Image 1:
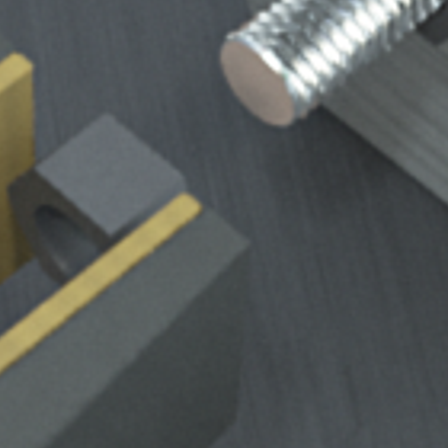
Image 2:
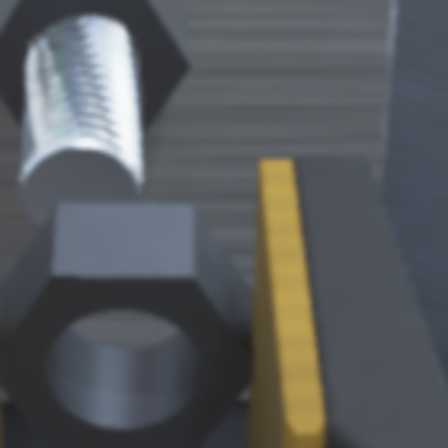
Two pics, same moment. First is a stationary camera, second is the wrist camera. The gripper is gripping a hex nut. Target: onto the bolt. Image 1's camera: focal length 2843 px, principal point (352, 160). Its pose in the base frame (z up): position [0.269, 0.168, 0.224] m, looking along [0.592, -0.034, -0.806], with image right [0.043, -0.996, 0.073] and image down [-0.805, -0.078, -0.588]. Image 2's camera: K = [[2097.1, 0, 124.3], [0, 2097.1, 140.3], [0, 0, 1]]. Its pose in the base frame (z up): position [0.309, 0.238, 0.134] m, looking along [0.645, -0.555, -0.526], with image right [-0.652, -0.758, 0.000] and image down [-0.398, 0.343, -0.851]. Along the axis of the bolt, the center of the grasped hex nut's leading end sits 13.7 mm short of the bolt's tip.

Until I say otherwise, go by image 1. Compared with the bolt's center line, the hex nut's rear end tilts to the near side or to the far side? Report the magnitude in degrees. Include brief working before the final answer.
Leading end at (148, 195)
10 mm back along its center line: (40, 281)
If it were straight, that would be at (41, 280)
The difference has a component of 2.4 px to the far side
At about 5.54 px/mm, that's 2.4 / 5.54 = 0.4 mm
Its rear end leans asin(0.4 / 10) = 2° that way, so its leading end points to the near side
Final answer: 2° to the far side

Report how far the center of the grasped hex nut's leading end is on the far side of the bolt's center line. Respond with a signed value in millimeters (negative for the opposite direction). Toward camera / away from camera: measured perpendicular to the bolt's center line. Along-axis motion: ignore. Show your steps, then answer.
Image 1: leading end at (148, 195), bolt at (256, 83)
Image 2: leading end at (125, 292), bolt at (80, 194)
Let g be the gap along the axis, d the offset away from image 1's camera, and s the offset downward in image 1
s ≈ 1.5 mm
In image 1 it looks 10.6 mm out along the axis: 0.89 g + 0.46 d = 10.6
In image 2 it looks 5.5 mm out along the axis: 0.55 g + 0.76 d + 0.35 s = 5.5
Solving: g = 13.6 mm, d = -3.3 mm
Final answer: -3.3

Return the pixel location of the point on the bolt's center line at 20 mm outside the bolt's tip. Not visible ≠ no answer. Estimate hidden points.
(53, 242)

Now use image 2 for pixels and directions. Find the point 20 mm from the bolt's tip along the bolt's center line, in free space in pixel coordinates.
(73, 394)

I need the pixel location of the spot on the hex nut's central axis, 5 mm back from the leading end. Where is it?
(123, 349)

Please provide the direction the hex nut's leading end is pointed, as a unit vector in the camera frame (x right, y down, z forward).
[0.02, -0.56, 0.83]

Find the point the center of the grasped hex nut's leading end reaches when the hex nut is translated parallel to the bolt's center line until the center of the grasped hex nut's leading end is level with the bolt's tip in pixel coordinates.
(125, 163)

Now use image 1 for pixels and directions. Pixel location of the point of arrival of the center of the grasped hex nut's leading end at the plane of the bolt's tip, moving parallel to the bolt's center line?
(286, 86)
